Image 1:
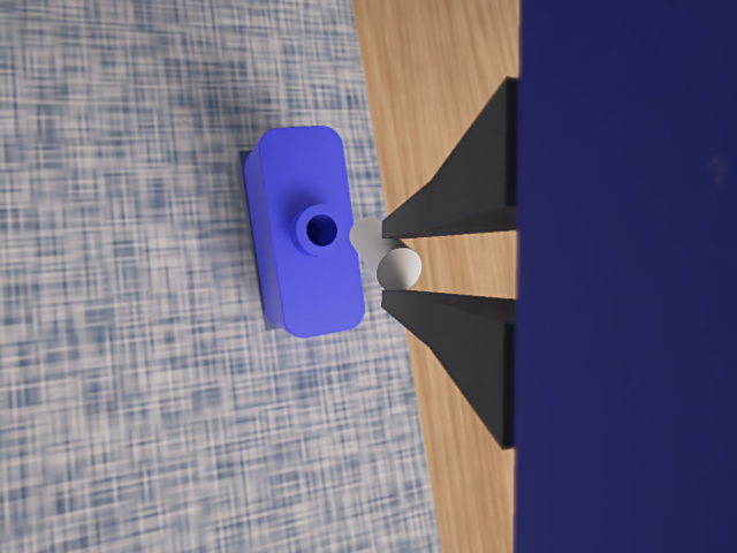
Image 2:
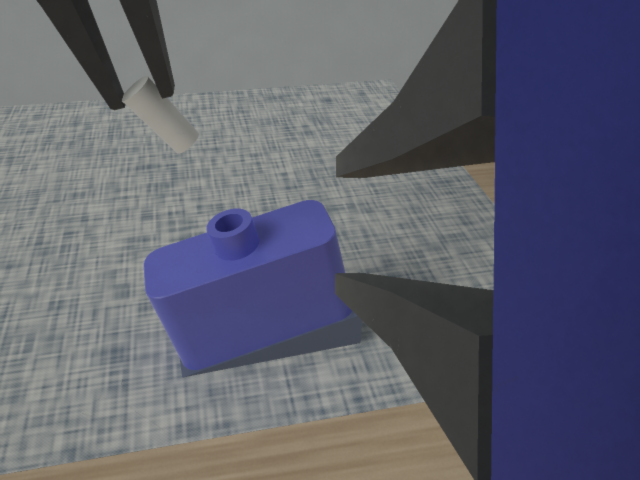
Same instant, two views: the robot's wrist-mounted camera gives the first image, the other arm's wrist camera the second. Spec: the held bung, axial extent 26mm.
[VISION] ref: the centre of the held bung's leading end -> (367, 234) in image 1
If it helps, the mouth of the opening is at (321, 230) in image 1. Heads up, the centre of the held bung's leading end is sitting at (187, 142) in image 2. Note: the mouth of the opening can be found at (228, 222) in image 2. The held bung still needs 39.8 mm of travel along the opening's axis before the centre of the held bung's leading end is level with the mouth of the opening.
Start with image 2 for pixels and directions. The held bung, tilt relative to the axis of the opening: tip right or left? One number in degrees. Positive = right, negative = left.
22.6
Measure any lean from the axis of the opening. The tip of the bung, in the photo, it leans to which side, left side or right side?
right
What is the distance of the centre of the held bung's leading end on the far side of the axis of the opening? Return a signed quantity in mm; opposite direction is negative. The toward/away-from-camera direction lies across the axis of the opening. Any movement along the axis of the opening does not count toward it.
-2
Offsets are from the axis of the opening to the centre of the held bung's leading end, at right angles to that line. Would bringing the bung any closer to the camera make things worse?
Yes
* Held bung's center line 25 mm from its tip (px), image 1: (398, 269)
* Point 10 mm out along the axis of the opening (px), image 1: (329, 228)
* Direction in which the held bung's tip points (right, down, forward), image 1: [-0.31, -0.42, 0.85]
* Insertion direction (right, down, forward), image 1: [-0.35, -0.02, 0.94]
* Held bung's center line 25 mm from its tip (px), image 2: (136, 90)
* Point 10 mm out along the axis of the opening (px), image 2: (221, 202)
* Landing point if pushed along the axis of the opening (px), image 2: (220, 228)
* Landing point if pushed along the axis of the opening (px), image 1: (329, 240)
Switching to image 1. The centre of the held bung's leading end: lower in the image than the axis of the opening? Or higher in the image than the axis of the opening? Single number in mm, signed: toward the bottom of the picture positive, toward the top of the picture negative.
4
